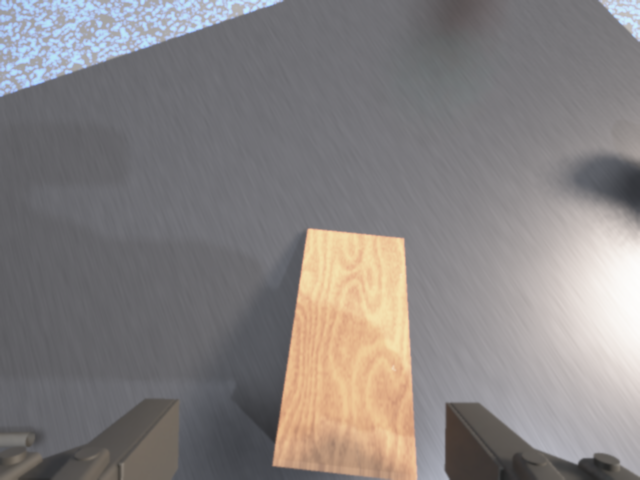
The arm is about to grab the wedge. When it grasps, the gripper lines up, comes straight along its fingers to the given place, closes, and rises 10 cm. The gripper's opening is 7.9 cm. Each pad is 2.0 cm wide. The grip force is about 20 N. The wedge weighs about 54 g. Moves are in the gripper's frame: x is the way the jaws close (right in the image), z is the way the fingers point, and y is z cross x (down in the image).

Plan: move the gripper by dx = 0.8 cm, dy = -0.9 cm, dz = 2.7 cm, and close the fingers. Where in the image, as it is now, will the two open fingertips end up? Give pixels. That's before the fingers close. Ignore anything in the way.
(227, 374) and (444, 377)

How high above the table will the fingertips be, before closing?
2.9 cm

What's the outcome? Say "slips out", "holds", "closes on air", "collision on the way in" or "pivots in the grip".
holds
